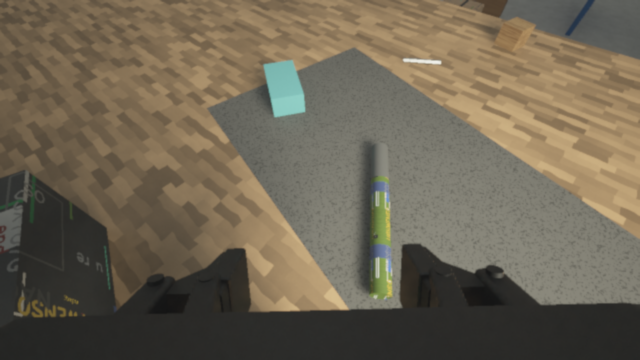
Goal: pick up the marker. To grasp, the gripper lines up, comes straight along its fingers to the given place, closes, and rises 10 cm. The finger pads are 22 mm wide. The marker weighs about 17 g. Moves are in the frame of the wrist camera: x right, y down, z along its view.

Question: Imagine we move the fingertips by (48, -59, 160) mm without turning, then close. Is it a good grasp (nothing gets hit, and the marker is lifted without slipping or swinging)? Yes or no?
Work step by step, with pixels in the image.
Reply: Open fingertips: (342, 156) and (403, 155)
Their height above the table: 14 mm
Way in: clear.
The fingers overlap it by 16 mm from their tips.
Width at the pads: 16 mm
Once gripped, the pads press on it about 5° from head-on.
Weight: about 17 g
Center of mass: (380, 209)
The pads can hold that.
Answer: Yes

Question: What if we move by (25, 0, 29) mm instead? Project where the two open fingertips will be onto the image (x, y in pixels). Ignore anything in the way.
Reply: (317, 256) and (436, 253)

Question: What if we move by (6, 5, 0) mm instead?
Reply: (265, 290) and (417, 287)

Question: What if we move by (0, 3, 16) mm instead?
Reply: (258, 270) and (389, 267)

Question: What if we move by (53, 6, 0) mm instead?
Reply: (390, 291) and (541, 288)

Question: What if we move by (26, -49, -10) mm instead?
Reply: (318, 145) and (485, 140)

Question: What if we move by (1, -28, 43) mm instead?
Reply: (271, 197) and (379, 194)

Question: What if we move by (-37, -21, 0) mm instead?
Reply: (150, 221) and (301, 217)
